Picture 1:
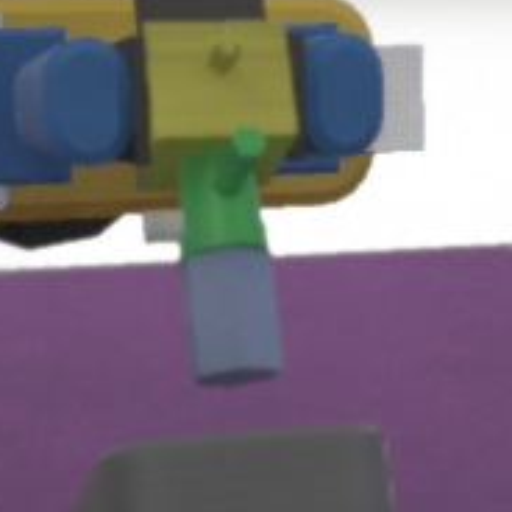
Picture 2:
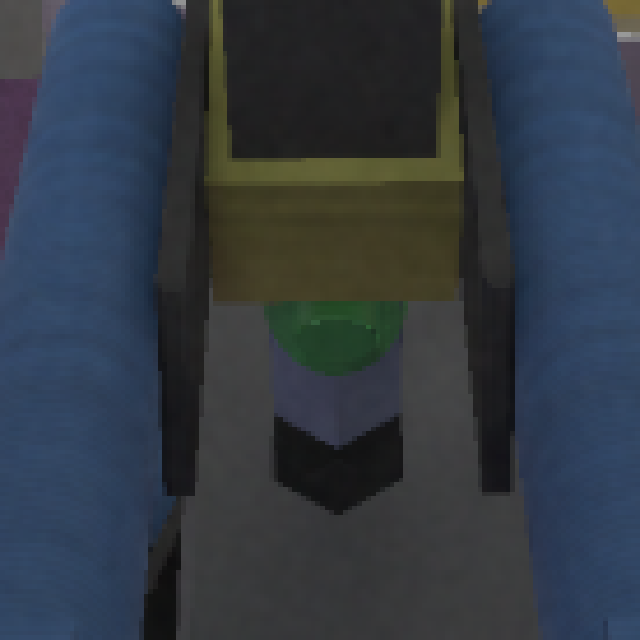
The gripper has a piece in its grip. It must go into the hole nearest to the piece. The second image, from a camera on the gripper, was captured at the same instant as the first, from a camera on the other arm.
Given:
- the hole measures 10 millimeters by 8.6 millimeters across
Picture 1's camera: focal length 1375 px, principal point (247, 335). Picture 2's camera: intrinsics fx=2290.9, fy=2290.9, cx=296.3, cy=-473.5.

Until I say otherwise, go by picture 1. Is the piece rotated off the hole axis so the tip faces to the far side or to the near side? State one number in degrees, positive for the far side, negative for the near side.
0
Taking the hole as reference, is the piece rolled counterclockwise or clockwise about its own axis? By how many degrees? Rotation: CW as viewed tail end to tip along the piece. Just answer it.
0°
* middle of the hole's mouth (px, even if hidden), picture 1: (246, 456)
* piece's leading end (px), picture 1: (237, 377)
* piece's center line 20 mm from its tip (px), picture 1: (215, 176)
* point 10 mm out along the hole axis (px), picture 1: (234, 351)
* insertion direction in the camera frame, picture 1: [0.11, 0.97, -0.22]
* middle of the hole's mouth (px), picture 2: (337, 442)
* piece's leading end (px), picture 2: (336, 382)
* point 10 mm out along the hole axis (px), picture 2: (336, 362)
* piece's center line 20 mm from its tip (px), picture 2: (334, 202)
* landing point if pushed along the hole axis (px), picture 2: (337, 442)
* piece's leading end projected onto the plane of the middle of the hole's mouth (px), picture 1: (246, 456)
